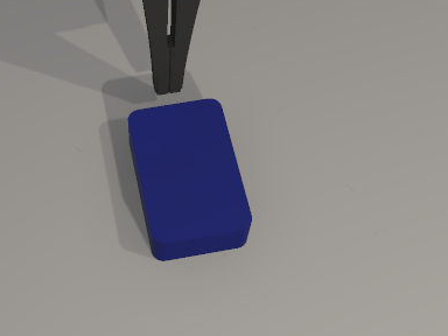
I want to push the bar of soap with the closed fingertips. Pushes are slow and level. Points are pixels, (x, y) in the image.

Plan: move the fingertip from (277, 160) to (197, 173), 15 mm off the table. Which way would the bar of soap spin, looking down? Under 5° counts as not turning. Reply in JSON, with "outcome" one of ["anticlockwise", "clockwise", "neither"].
{"outcome": "neither"}
